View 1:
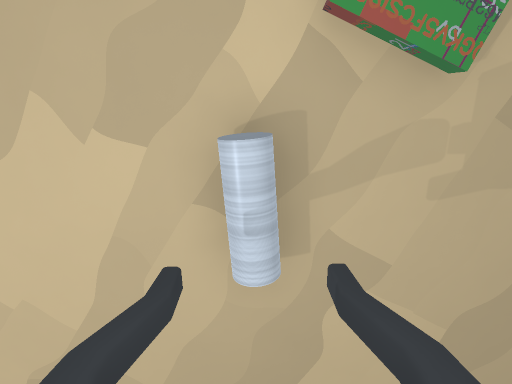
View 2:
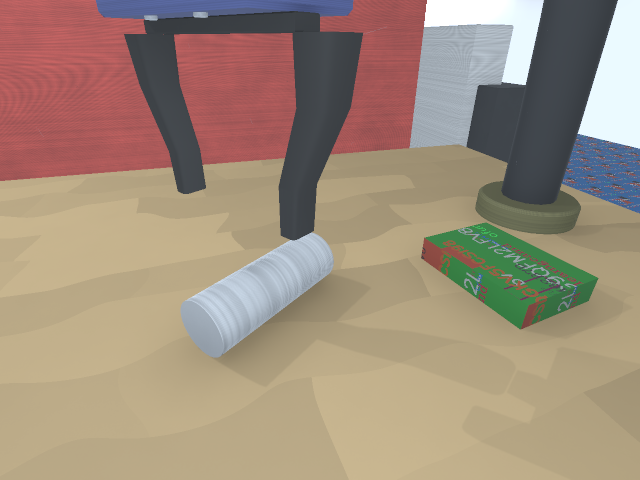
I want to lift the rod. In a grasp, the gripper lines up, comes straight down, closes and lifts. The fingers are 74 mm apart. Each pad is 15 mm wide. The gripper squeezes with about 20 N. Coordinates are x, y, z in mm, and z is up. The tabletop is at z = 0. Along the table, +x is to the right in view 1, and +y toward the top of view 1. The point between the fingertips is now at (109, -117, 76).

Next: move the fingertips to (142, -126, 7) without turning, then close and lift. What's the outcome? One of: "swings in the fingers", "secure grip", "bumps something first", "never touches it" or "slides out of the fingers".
bumps something first
